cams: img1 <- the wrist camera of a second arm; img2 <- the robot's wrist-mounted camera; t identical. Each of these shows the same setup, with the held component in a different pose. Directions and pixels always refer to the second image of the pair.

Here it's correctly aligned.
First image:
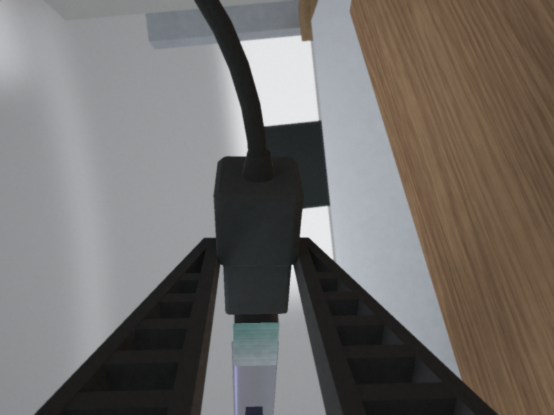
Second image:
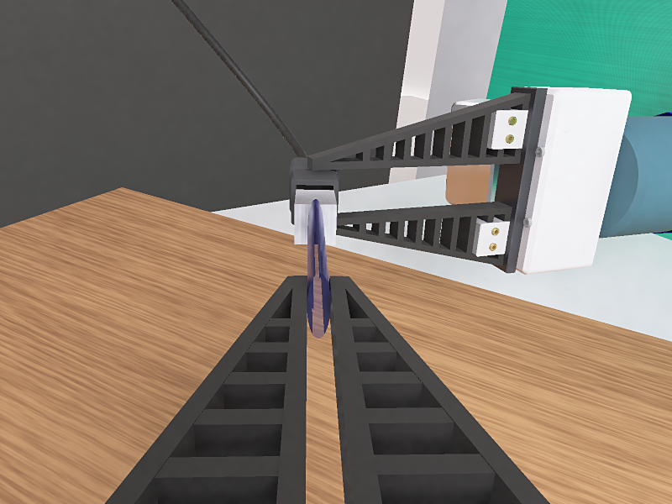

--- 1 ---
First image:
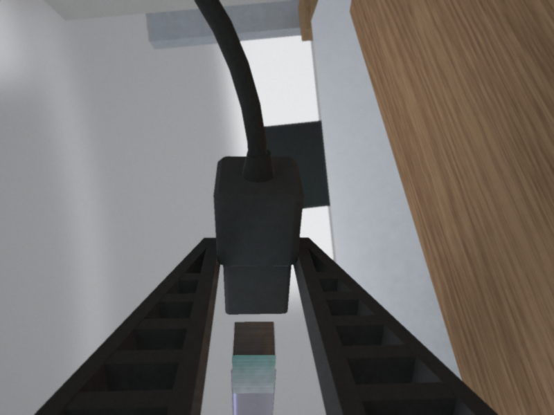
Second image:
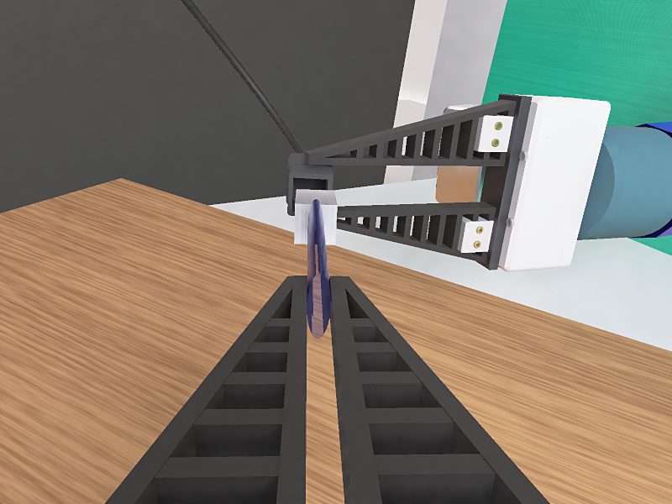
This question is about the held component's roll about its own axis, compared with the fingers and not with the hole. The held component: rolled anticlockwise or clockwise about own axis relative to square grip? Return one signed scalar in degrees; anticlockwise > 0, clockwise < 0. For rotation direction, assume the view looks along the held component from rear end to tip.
-1

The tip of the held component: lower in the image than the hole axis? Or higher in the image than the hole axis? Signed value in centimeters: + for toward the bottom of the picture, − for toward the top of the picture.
-0.04

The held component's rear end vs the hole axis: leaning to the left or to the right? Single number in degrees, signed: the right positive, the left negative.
0
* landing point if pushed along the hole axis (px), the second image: (314, 194)

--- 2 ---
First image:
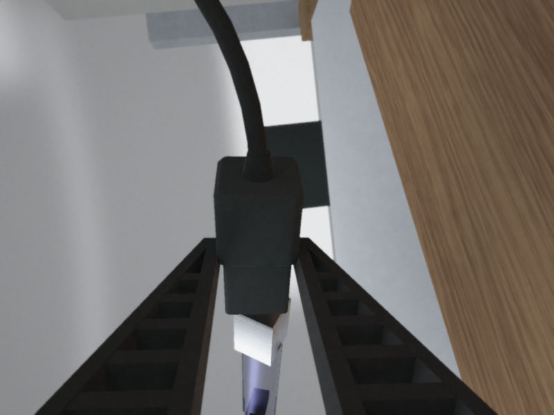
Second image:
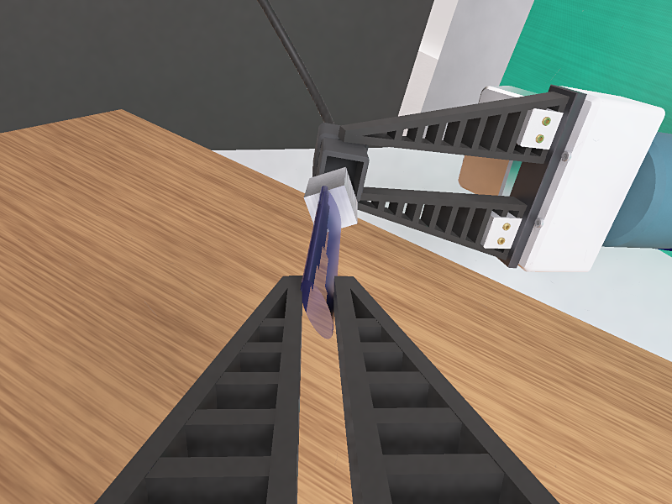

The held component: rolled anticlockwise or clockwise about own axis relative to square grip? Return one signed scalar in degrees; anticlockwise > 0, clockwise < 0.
+20

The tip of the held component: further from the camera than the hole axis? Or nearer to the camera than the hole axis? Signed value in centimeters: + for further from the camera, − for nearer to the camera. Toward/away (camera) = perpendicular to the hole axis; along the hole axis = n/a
+0.15

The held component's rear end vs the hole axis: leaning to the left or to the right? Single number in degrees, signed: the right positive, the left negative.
-4
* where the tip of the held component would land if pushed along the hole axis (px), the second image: (332, 181)
